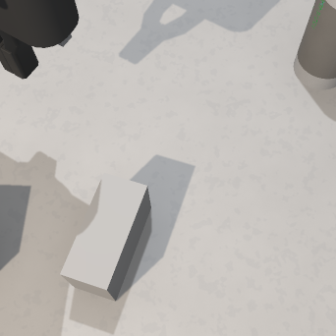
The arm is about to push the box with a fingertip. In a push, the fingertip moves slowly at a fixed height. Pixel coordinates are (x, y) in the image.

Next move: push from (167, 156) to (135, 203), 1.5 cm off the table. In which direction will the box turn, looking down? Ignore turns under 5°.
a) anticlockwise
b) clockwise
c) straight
c

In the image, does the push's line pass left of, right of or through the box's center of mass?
Through it

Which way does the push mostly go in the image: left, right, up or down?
down
